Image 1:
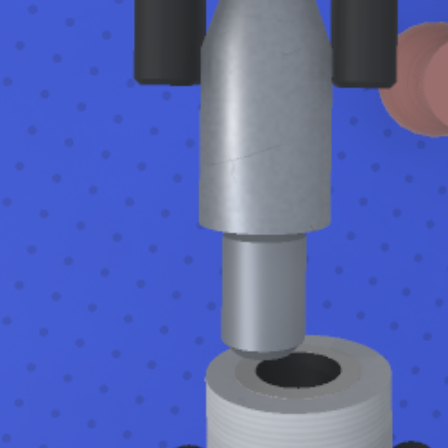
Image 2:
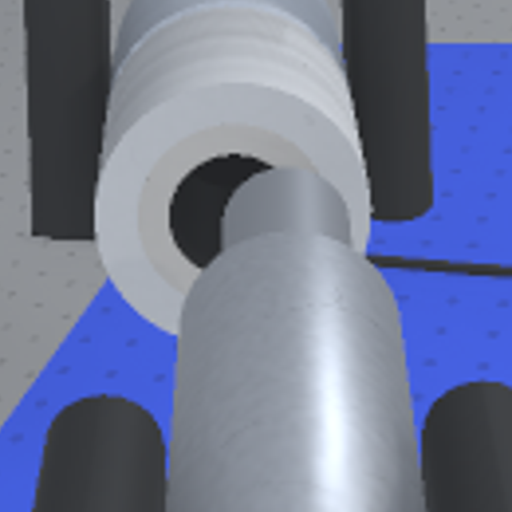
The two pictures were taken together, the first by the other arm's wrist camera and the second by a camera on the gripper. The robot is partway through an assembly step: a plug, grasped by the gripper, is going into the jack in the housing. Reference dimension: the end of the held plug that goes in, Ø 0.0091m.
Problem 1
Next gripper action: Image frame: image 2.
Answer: Swing the plug's back end 3 degrees toward the viewer, pivoting on its tip. Shift the plug 3.8 mm to the left and 1.1 mm away from the viewer. Then slide it straight in.
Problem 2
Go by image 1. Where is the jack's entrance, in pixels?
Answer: (298, 369)
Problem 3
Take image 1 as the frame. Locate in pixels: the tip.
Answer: (263, 349)
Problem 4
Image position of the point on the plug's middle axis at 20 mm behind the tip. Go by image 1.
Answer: (265, 166)
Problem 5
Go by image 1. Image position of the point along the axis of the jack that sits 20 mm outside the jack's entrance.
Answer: (295, 191)
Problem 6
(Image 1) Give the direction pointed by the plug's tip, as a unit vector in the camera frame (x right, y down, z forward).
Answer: [-0.01, 1.00, 0.01]
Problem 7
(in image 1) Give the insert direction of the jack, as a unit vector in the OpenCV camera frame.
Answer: [0.02, 1.00, 0.06]
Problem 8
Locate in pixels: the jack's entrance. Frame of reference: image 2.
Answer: (233, 215)
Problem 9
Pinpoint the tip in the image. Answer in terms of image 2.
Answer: (286, 216)
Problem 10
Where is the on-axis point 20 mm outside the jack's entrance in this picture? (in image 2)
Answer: (238, 374)
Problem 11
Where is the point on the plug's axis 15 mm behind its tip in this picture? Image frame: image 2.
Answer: (290, 343)
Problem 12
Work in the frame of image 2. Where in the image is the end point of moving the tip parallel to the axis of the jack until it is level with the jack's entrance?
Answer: (284, 197)
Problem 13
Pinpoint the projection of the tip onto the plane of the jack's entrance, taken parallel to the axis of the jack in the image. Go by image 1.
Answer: (263, 374)
